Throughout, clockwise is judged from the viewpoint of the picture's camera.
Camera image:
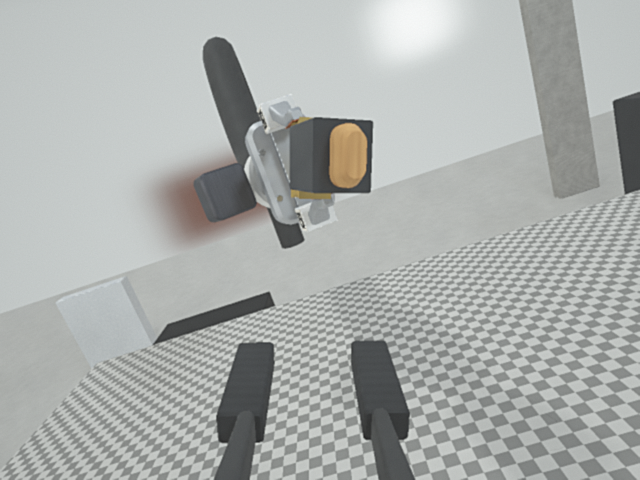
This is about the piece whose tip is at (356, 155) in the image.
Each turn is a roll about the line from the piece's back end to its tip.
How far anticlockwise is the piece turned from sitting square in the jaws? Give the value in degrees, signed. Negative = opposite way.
-20
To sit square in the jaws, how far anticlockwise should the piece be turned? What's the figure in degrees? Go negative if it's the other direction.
20
